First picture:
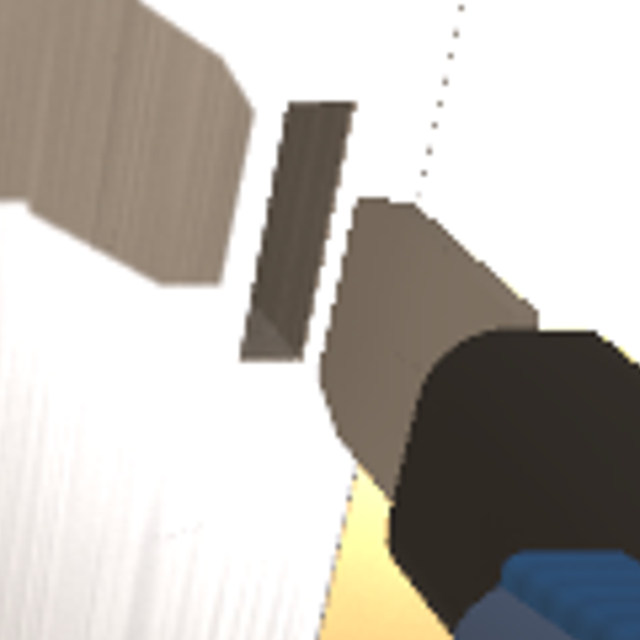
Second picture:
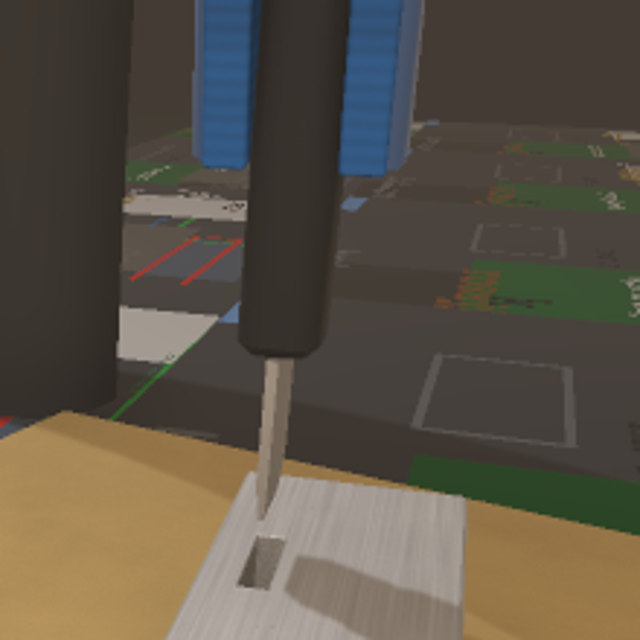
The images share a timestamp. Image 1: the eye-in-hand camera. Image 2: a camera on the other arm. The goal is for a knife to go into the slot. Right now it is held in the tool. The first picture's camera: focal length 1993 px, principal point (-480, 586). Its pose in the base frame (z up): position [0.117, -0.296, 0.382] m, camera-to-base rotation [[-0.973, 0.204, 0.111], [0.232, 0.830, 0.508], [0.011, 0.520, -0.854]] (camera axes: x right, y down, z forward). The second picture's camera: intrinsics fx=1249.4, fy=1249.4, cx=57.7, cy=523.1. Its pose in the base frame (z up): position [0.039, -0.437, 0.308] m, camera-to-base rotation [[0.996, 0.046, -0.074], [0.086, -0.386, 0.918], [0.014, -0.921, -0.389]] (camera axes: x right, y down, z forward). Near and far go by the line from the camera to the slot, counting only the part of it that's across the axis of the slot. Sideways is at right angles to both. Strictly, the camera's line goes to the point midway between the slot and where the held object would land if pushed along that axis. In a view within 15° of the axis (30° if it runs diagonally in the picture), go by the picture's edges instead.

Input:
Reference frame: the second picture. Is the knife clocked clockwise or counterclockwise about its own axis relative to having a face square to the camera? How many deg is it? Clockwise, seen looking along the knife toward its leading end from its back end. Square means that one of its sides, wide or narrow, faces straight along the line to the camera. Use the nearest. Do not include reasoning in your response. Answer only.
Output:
clockwise, 8 deg

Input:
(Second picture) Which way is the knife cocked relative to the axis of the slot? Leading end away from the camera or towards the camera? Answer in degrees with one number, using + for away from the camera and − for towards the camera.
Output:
1

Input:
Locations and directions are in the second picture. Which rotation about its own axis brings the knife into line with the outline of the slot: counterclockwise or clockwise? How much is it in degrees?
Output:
counterclockwise, 1 deg
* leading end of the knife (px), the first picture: (341, 287)
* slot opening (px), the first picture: (295, 236)
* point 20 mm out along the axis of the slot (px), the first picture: (376, 324)
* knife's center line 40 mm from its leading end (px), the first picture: (544, 503)
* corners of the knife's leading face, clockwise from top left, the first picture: (355, 195), (367, 195), (327, 375), (316, 375)
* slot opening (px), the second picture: (263, 560)
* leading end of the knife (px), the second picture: (268, 504)
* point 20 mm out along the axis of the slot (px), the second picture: (271, 464)
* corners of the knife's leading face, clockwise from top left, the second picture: (272, 488), (277, 489), (263, 521), (257, 520)
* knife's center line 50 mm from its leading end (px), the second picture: (291, 241)
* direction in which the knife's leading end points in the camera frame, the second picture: [-0.02, 0.92, 0.40]
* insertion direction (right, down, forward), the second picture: [-0.01, 0.92, 0.39]
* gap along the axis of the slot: 11.8 mm
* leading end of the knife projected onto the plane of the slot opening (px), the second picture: (263, 560)
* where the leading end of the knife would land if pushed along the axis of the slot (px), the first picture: (295, 238)
